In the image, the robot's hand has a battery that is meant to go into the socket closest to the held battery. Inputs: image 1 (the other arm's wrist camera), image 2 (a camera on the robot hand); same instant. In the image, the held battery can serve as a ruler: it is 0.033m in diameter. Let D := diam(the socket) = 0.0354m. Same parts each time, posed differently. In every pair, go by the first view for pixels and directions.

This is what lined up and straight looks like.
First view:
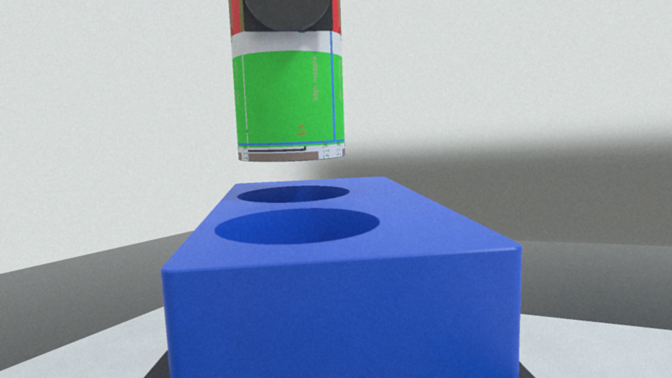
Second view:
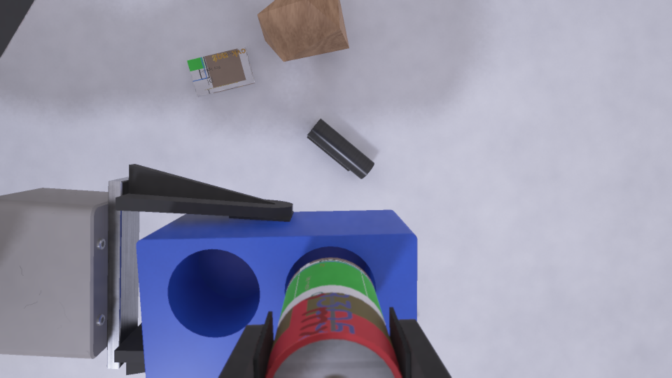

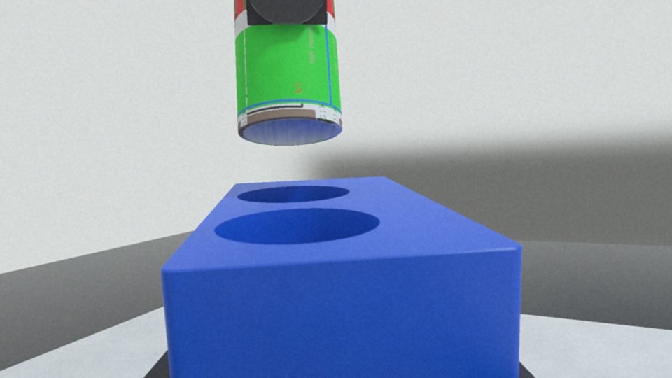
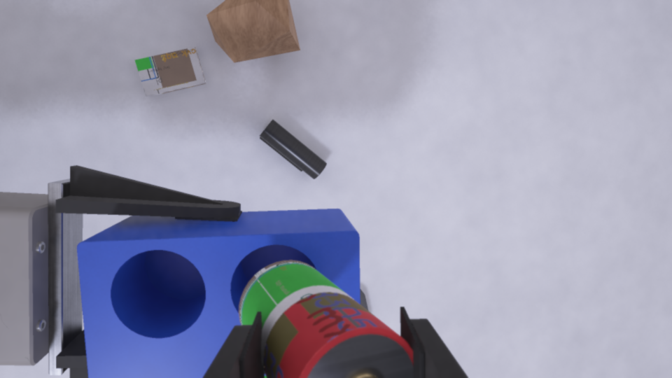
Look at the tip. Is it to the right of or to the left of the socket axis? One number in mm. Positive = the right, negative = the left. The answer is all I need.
-0.1

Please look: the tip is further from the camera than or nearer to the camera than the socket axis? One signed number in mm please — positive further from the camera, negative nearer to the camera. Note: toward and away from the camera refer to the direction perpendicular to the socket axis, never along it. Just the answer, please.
3.7
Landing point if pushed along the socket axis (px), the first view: [293, 191]

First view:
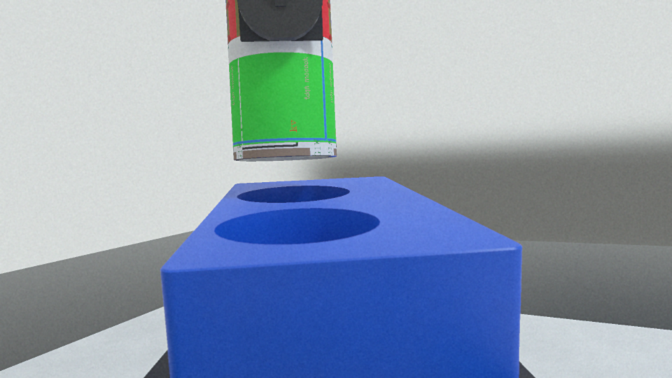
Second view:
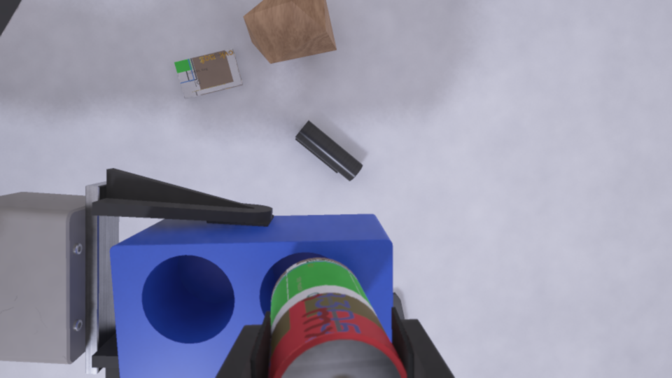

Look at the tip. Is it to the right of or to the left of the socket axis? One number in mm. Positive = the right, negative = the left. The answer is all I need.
-2.1

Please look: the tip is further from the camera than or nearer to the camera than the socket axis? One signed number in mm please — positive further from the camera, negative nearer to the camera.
4.8
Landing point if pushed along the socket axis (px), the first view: [287, 191]
